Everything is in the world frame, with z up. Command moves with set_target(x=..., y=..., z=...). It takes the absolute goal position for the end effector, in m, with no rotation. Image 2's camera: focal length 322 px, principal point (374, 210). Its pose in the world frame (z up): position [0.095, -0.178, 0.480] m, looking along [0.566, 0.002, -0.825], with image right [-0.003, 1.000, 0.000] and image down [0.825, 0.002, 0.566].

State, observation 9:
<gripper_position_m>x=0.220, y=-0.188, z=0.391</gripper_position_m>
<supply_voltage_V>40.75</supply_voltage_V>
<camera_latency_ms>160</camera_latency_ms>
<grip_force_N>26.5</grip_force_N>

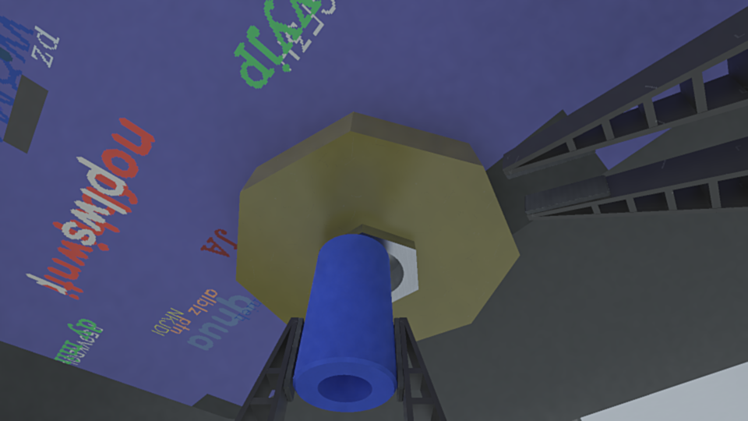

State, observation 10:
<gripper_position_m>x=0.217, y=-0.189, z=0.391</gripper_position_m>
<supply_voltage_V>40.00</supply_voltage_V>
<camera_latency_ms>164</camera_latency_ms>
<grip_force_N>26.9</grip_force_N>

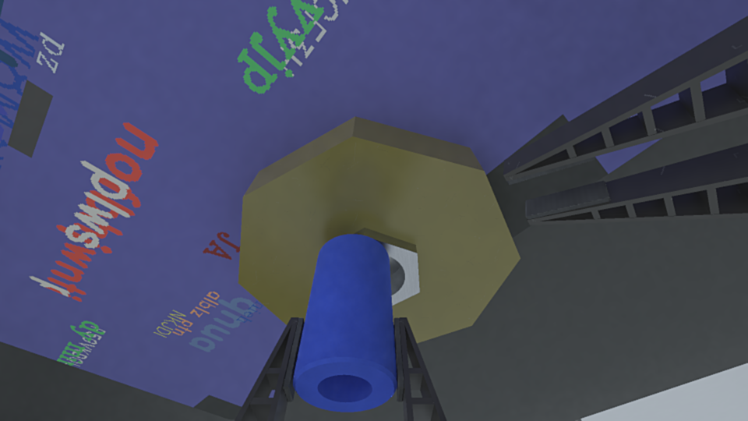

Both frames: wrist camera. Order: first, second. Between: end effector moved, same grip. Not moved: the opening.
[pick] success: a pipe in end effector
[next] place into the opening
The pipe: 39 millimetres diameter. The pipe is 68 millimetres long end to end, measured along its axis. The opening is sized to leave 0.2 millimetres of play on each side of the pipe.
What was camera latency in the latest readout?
164 ms
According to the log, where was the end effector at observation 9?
x=0.220, y=-0.188, z=0.391
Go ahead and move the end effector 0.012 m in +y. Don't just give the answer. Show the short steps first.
Now at x=0.217, y=-0.189, z=0.391
Move by x=0.000, y=0.012, z=0.000
x: 0.217 + 0.000 = 0.217
y: -0.189 + 0.012 = -0.177
z: 0.391 + 0.000 = 0.391
=> set_target(x=0.217, y=-0.177, z=0.391)
